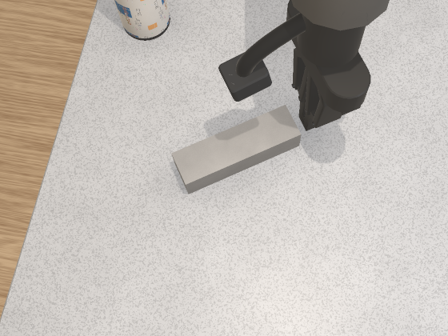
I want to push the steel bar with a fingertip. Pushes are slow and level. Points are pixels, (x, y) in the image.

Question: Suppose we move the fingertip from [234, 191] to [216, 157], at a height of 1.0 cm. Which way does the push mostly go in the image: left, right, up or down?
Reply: up

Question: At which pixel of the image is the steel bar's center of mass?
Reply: [237, 149]

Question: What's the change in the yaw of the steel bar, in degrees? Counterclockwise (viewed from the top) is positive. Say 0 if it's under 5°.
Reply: -27
